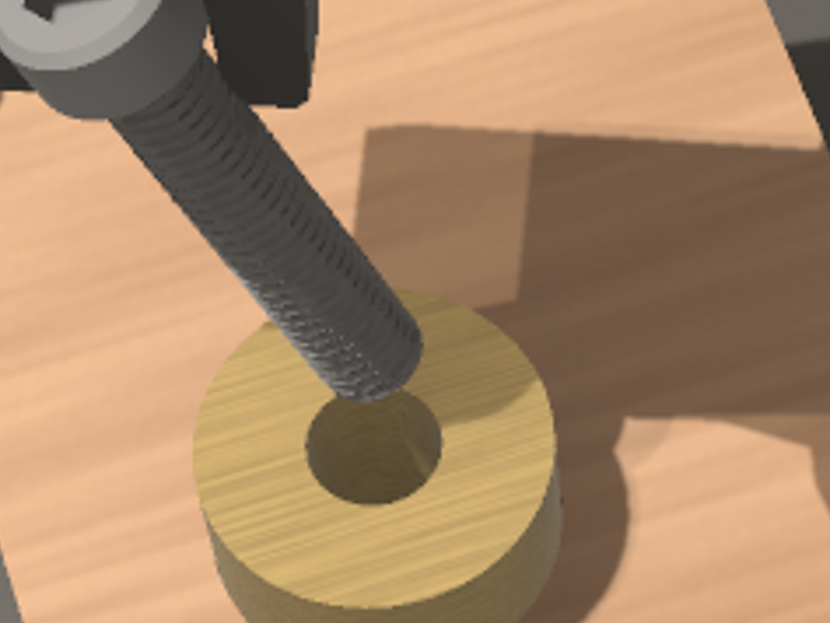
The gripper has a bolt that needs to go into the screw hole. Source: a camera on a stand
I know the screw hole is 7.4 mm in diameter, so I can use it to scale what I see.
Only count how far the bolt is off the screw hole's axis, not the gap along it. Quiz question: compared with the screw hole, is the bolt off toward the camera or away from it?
Away from it

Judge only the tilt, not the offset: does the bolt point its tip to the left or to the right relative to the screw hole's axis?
Right

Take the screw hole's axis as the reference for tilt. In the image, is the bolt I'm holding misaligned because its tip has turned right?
Yes

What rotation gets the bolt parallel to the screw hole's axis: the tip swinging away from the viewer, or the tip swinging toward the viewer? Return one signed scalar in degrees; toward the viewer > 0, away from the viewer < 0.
-7

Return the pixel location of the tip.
x=374, y=357

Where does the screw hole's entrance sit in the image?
x=373, y=444

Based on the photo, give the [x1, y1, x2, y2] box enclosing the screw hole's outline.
[305, 384, 442, 505]

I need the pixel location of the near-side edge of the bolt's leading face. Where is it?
x=380, y=401

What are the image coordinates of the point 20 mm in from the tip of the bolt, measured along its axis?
x=211, y=153

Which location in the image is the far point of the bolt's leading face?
x=368, y=313

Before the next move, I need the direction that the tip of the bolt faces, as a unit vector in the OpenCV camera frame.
[0.29, 0.46, 0.84]

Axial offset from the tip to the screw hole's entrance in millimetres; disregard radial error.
4 mm

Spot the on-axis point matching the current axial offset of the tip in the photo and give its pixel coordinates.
x=368, y=412

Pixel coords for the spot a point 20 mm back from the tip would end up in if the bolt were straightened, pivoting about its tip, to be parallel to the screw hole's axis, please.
x=340, y=162

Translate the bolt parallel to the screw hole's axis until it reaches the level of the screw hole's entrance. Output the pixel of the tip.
x=379, y=390
